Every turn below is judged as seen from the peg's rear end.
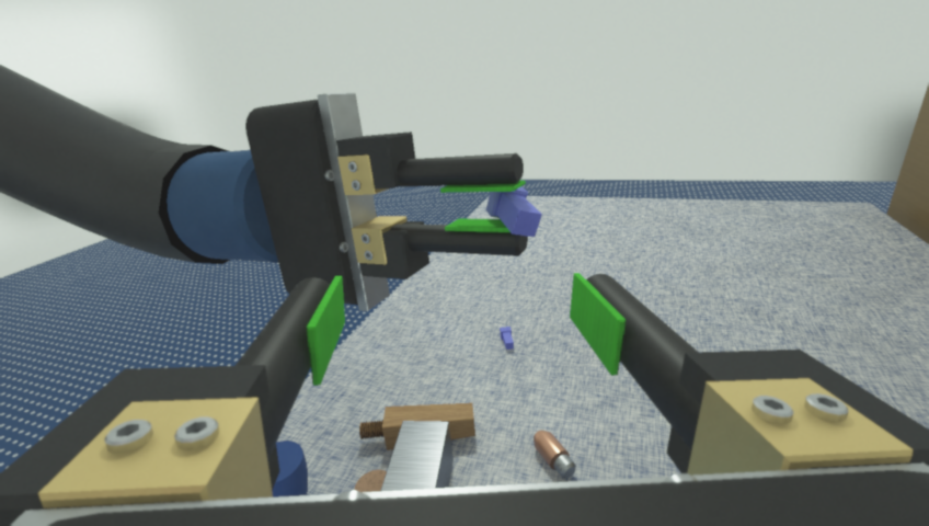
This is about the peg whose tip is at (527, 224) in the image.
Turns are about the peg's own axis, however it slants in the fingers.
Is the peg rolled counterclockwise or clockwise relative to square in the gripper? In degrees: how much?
counterclockwise, 18.3°
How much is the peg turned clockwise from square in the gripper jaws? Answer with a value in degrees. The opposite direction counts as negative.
-18.3
